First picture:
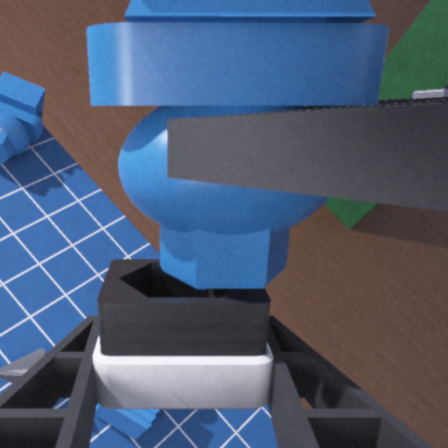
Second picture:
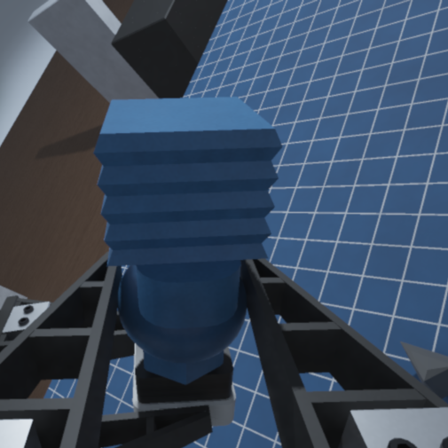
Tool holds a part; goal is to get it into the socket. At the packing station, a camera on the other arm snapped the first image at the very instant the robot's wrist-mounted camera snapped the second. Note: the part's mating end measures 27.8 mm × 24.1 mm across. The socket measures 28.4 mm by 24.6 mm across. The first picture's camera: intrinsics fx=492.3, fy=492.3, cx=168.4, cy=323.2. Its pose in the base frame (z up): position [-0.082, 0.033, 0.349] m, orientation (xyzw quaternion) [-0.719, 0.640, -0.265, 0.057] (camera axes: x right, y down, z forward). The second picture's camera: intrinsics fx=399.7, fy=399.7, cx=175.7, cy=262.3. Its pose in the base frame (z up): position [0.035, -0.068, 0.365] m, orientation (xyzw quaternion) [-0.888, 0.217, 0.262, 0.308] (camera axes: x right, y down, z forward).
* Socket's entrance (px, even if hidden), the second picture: [181, 337]
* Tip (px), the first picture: [223, 271]
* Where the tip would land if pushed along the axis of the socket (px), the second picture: [181, 356]
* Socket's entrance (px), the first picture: [182, 278]
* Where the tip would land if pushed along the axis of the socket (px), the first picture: [222, 278]
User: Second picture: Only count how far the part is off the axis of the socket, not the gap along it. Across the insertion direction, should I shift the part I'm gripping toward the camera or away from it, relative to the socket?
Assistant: I should shift it away from the camera.
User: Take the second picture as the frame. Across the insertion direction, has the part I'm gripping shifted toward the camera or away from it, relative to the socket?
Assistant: It has shifted toward the camera.
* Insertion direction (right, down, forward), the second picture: [0.01, 0.85, 0.53]
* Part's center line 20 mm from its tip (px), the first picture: [227, 177]
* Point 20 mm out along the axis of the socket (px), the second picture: [180, 289]
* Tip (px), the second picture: [181, 352]
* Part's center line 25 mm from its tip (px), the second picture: [181, 289]
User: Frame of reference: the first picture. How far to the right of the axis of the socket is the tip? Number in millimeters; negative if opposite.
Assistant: 9.1
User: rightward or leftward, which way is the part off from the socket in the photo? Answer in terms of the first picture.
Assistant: rightward
